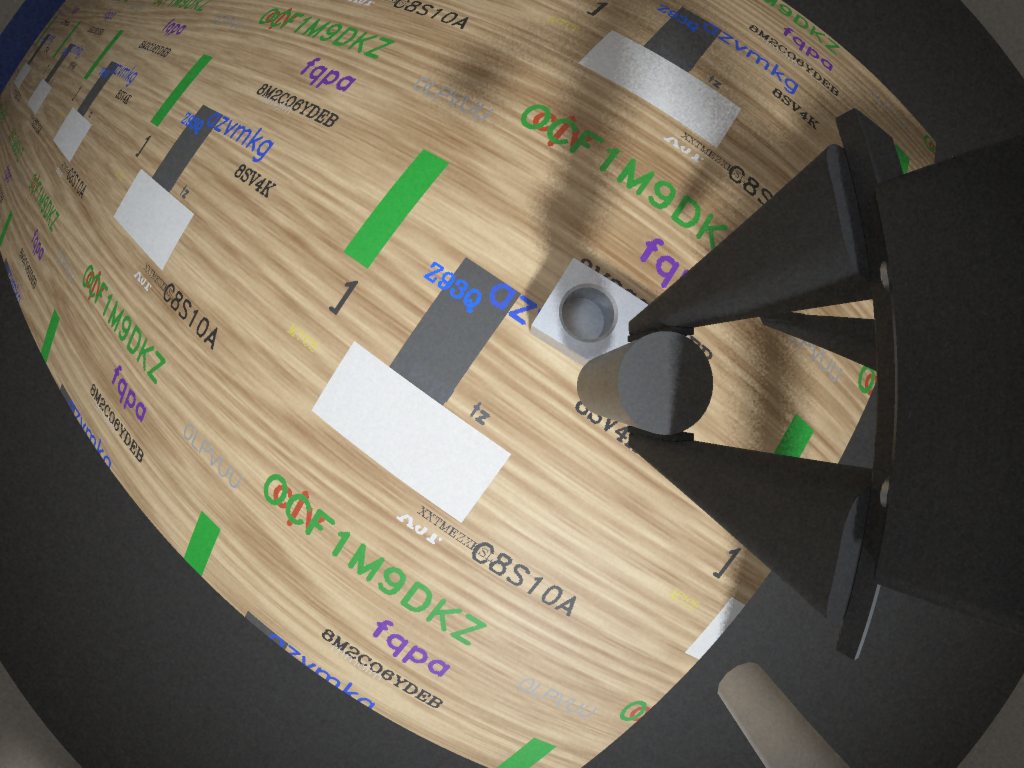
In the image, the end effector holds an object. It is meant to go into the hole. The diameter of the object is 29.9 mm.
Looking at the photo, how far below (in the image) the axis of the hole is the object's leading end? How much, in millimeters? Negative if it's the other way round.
42.8
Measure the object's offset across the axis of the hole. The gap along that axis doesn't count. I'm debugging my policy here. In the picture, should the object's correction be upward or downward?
Upward
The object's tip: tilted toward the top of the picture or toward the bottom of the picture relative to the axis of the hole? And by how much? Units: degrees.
Down, 1 deg
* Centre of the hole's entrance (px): (588, 312)
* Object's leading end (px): (607, 385)
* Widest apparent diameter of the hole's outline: 54 px
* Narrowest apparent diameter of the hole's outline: 51 px
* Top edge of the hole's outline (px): (588, 286)
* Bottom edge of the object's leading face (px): (606, 416)
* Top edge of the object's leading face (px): (606, 355)
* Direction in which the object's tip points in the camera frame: [0.02, 0.01, 1.00]
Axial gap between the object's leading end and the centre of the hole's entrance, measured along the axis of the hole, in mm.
Hard to tell from nearly end-on: roughly 27 to 53 mm. A look from the side would settle it.
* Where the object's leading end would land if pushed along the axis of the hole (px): (592, 385)
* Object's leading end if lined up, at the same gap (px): (602, 299)
